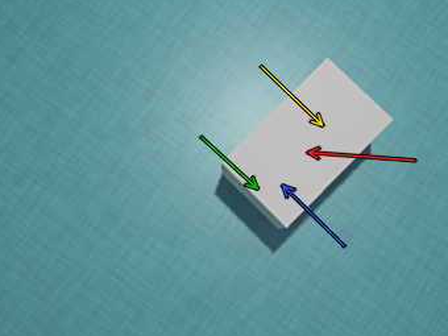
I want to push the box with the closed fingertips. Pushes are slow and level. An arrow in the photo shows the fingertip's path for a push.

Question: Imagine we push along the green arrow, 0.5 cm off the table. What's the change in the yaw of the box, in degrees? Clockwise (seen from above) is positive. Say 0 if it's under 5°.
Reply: -43
